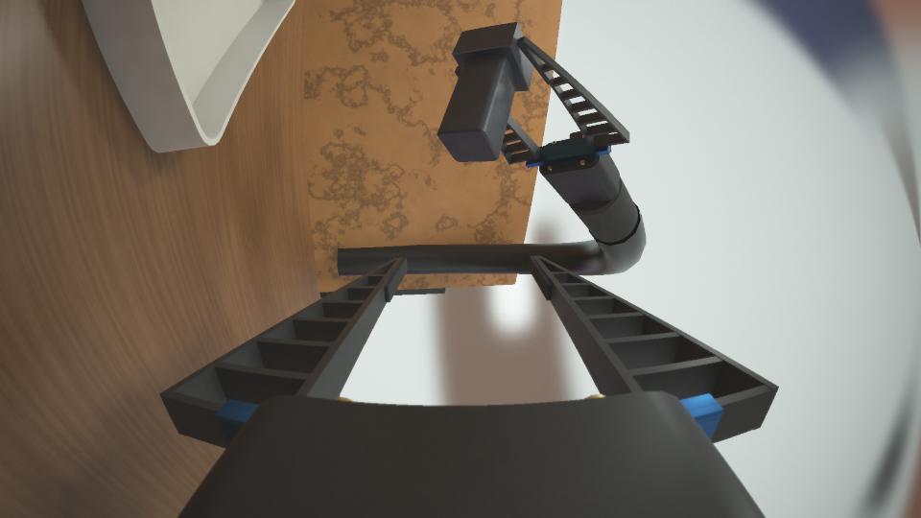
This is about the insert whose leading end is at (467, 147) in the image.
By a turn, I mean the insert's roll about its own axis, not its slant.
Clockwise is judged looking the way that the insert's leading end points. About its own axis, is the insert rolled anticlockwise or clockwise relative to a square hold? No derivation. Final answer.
Anticlockwise
